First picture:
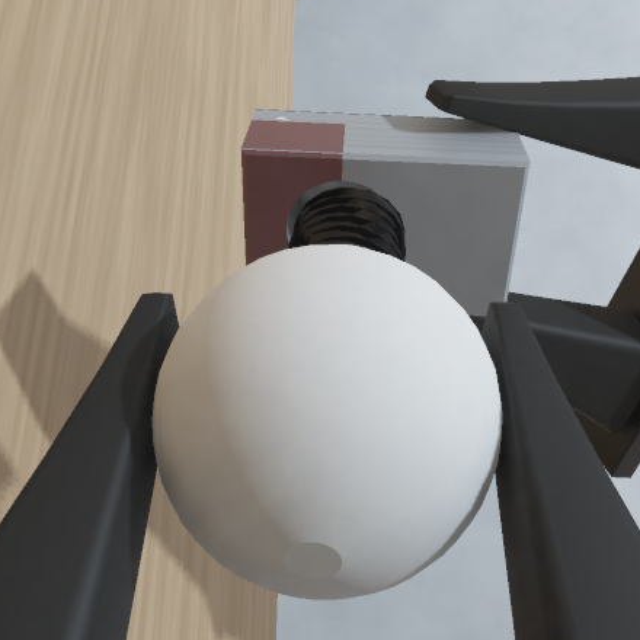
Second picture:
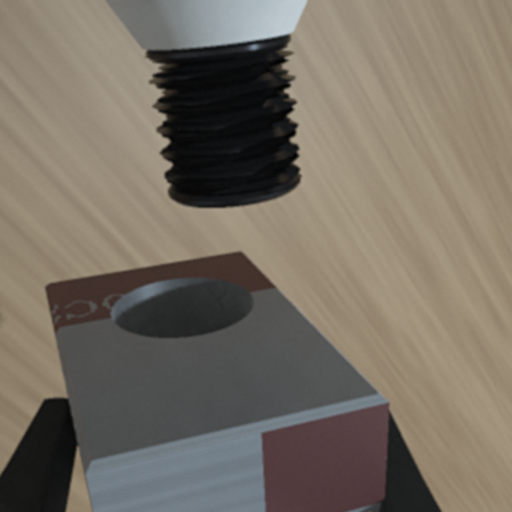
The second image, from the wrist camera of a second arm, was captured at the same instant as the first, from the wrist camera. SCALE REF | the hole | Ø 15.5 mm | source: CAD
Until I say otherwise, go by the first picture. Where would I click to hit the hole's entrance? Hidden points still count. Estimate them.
x=341, y=231

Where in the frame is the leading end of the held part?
x=349, y=233

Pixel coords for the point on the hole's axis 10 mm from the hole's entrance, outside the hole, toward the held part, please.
x=338, y=267

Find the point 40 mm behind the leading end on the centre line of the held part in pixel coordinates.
x=321, y=486

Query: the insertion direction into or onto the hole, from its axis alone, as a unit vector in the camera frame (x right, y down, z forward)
[0.01, -0.52, 0.85]

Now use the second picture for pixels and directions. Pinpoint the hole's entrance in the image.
x=182, y=305

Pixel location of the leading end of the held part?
x=234, y=189

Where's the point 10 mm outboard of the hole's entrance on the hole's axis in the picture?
x=173, y=216

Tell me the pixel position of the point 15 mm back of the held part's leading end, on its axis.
x=216, y=27

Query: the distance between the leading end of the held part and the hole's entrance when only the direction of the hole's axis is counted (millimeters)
12 mm

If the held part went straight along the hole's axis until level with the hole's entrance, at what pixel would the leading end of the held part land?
x=241, y=299

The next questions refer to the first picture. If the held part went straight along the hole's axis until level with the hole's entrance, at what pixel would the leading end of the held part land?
x=351, y=190

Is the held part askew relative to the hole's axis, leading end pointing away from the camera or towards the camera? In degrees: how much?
Towards, 3 degrees

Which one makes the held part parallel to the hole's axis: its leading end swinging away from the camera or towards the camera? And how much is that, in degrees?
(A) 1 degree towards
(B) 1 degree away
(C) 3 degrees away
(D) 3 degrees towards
C

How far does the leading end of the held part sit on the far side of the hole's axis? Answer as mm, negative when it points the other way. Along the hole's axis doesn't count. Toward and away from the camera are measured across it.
-6

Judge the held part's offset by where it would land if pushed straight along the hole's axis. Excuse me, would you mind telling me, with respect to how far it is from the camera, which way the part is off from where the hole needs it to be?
Too near the camera

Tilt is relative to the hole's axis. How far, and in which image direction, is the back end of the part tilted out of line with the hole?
2° to the left

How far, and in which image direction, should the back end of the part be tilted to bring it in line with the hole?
2° to the right

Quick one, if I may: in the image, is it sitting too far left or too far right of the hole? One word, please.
right

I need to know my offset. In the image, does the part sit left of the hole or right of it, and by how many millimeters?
Right of it, 1 mm
